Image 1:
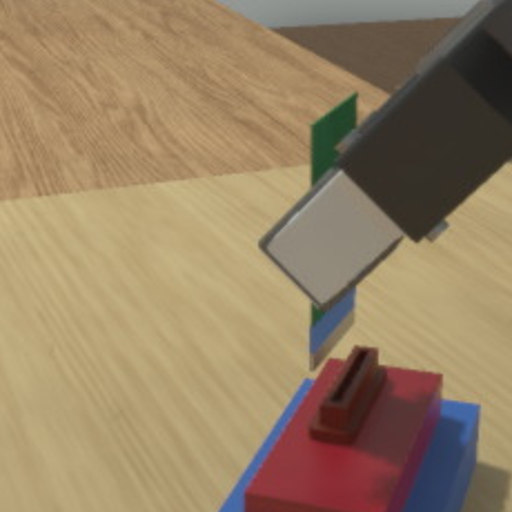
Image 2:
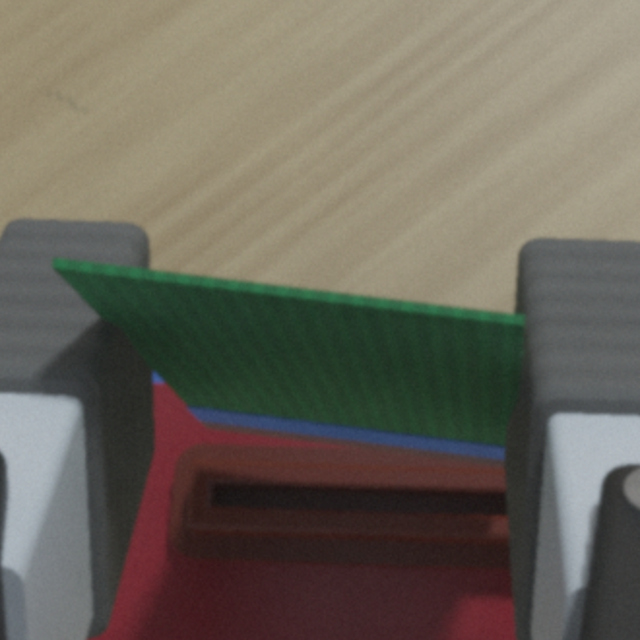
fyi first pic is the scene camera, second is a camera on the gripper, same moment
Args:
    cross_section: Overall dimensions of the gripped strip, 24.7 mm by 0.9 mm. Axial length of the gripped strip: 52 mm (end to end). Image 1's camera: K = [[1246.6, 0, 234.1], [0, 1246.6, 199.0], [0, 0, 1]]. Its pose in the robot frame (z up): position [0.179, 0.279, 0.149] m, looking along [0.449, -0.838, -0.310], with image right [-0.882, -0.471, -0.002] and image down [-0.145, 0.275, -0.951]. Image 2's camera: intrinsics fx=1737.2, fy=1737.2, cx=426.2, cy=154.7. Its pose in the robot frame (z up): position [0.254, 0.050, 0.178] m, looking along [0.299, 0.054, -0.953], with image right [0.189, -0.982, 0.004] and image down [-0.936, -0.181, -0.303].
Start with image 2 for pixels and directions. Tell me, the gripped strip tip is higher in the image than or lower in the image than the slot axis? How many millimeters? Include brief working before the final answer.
Leading end at (360, 442), slot at (366, 499)
Gap along the axis ≈ 6.1 mm
Pushed straight in, it lands at (362, 453)
Its miss has a component of 45.7 px toward the top of the picture
Scale that way ≈ 12.18 px/mm
Offset = 45.7 / 12.18 = 3.8 mm
So: higher, 3.8 mm

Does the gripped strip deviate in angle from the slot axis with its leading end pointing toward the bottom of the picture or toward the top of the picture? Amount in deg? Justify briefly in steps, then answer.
Leading end at (360, 442)
50 mm back along its center line: (290, 298)
If it were straight, that would be at (328, 303)
The difference has a component of 5.2 px toward the top of the picture
At about 18.65 px/mm, that's 5.2 / 18.65 = 0.3 mm
Its back end leans asin(0.3 / 50) = 0° that way
So: 0°

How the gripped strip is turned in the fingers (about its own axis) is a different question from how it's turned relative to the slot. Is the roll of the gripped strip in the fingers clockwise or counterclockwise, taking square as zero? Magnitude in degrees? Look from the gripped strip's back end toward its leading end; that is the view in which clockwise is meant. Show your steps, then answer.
Across its leading end, its midline runs from (210, 423) to (511, 462)
Square in the fingers, that would run from (208, 438) to (512, 446)
So it's rolled about 6° clockwise
So: clockwise, 6°

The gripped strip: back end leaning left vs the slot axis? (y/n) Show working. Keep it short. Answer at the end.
Leading end at (360, 442)
50 mm back along its center line: (290, 298)
If it were straight, that would be at (328, 303)
The difference has a component of 38.8 px left
At about 19.07 px/mm, that's 38.8 / 19.07 = 2.0 mm
Its back end leans asin(2.0 / 50) = 2° that way, so its leading end points right
So: yes

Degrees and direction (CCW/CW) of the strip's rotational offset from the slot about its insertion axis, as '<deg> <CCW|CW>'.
6 CW

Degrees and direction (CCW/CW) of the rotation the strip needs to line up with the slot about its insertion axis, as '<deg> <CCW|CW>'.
6 CCW

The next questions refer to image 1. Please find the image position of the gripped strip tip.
(333, 345)

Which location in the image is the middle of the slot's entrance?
(350, 373)

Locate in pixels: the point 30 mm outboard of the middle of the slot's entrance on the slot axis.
(354, 239)

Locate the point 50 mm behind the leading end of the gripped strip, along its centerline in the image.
(335, 116)

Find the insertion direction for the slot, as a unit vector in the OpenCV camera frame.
[0.00, 0.95, 0.31]

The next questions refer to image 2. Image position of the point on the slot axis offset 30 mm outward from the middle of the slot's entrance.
(353, 447)

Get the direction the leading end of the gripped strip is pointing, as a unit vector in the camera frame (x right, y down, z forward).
[0.04, 0.31, 0.95]

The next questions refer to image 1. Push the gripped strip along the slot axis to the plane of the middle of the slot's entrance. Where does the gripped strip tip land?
(332, 372)
